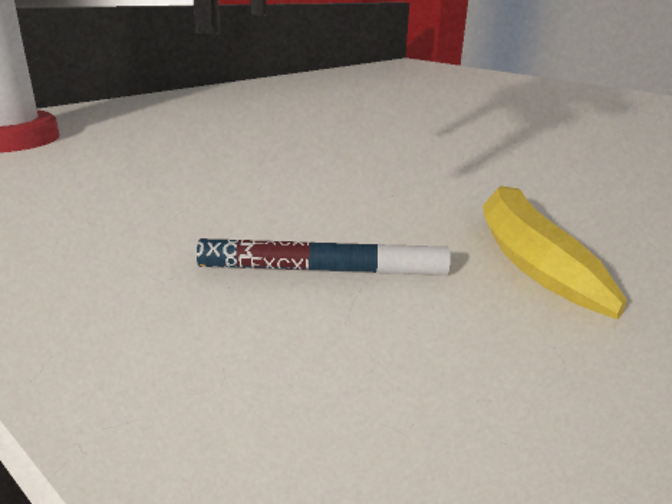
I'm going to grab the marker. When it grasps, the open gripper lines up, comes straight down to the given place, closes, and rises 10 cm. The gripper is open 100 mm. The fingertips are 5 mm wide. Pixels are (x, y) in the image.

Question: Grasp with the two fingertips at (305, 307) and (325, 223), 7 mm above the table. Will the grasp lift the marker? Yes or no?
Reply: Yes
